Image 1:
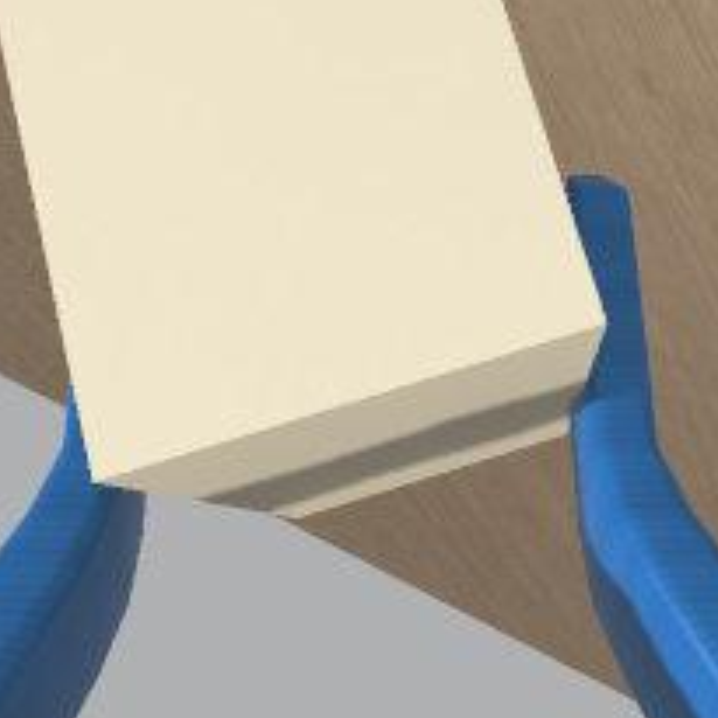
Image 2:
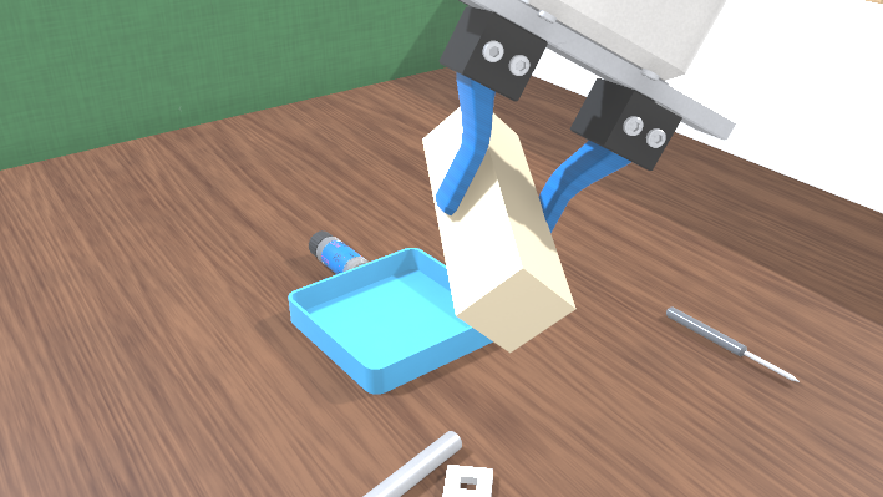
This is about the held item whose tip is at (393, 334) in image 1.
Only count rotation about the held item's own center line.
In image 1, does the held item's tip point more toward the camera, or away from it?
away
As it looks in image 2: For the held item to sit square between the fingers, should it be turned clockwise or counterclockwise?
counterclockwise
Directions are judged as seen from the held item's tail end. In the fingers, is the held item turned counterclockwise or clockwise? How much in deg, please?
16 degrees counterclockwise
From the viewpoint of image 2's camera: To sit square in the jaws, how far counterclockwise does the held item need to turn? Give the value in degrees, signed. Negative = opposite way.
+16
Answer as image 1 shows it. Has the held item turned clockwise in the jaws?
no
